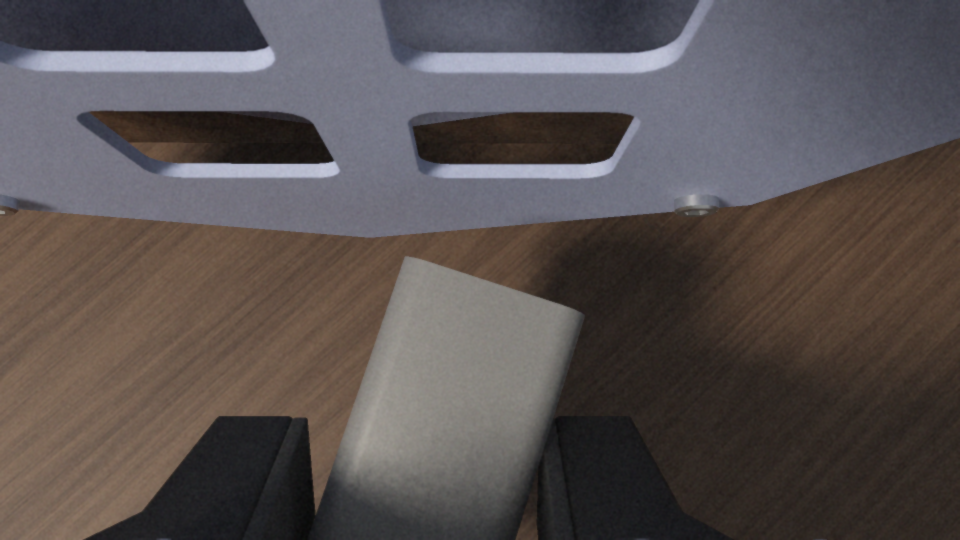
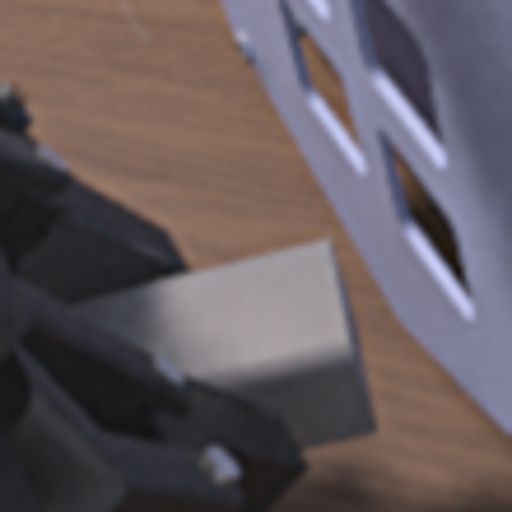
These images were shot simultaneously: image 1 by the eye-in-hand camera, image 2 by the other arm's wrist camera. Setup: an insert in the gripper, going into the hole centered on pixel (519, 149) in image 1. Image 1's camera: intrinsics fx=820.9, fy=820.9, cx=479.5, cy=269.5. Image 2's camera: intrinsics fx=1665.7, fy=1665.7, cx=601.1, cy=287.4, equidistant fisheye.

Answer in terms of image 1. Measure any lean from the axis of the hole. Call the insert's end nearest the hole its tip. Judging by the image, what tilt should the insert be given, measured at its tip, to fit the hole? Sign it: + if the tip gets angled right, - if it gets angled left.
-18°
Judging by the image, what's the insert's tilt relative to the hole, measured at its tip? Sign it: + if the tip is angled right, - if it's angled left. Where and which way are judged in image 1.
18°
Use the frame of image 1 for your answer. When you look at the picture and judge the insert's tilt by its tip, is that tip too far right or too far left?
The tip is too far right.
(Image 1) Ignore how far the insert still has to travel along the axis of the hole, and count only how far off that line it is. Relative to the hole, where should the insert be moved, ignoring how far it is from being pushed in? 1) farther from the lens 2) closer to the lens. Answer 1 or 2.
2
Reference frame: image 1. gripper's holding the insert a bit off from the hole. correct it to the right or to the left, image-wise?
to the right
